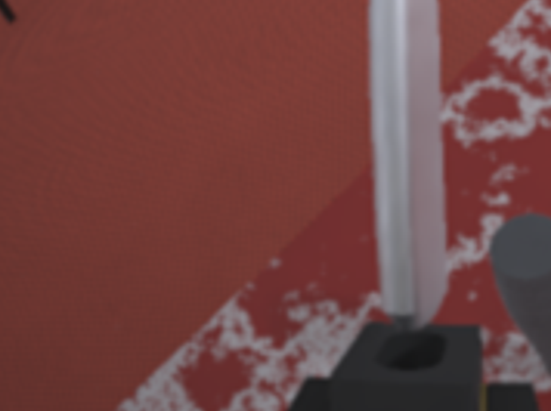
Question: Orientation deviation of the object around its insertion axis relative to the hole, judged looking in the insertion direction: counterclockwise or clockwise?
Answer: clockwise
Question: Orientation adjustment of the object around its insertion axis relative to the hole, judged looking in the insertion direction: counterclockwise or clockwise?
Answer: counterclockwise
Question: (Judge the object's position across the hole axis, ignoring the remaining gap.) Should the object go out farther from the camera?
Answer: No
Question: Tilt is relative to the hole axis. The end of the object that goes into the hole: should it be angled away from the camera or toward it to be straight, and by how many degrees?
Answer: Toward the camera, 6°
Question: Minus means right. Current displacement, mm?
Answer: -0.8 mm
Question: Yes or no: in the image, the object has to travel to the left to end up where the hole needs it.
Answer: Yes
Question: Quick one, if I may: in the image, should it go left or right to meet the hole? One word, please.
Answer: left
